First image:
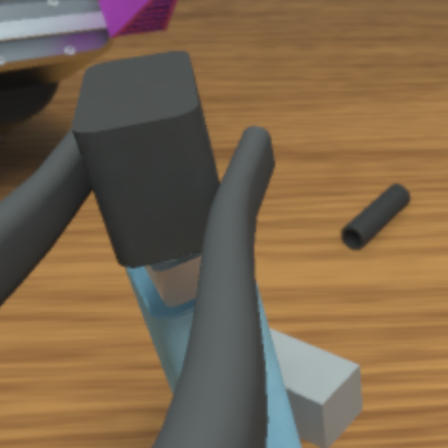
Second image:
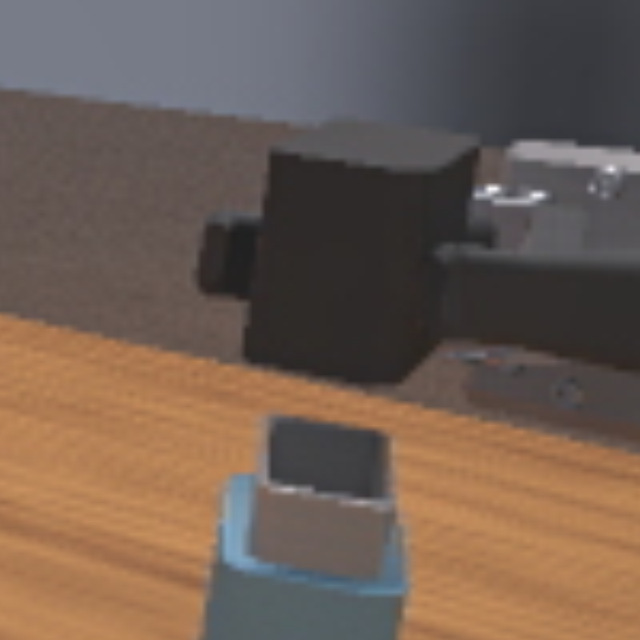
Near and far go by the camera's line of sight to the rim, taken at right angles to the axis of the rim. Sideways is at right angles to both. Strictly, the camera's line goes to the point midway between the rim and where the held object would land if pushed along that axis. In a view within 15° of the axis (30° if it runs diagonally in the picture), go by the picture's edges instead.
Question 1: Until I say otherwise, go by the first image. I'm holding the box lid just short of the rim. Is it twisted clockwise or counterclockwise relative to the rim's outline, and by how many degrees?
Clockwise, 14.0 degrees.
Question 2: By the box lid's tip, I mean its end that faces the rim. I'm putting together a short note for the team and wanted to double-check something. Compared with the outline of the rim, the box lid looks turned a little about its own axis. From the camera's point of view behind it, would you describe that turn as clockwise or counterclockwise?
Clockwise
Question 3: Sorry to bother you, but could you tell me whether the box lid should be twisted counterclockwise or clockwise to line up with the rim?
Counterclockwise
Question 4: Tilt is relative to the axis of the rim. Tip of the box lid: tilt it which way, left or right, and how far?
1.6° to the right
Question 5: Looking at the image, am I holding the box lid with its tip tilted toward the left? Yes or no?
Yes
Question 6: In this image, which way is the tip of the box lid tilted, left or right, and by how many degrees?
Left, 1.6 degrees
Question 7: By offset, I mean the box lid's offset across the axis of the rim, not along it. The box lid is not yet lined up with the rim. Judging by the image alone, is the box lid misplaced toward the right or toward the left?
Toward the right
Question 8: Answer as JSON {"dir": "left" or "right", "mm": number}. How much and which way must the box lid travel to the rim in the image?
{"dir": "left", "mm": 1}
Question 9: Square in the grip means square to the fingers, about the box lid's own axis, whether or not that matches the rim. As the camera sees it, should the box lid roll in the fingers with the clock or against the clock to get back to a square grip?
with the clock
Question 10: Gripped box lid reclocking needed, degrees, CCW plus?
-22.1°
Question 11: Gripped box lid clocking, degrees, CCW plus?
+22.1°
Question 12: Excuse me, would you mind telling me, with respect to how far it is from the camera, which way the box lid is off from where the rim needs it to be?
Too near the camera
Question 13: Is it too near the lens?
Yes
